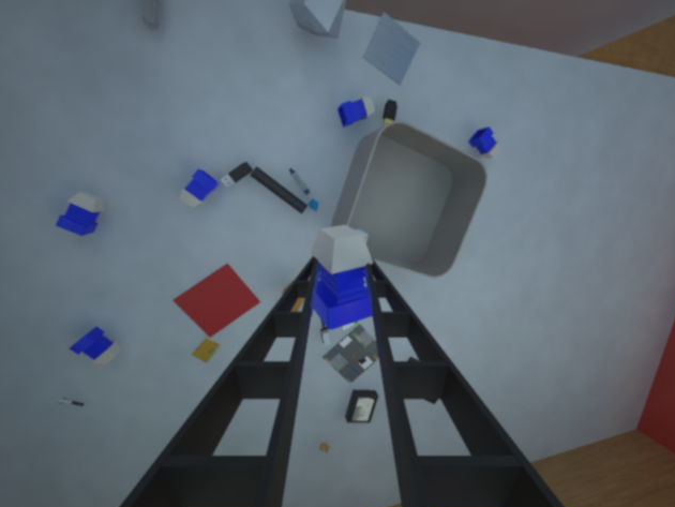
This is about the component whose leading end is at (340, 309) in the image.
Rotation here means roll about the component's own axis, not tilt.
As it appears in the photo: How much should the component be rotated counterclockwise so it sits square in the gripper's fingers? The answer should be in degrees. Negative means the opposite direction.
-28
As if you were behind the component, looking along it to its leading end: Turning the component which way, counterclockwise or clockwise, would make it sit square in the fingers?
clockwise
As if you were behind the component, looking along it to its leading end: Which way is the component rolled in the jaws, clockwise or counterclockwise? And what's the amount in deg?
28° counterclockwise
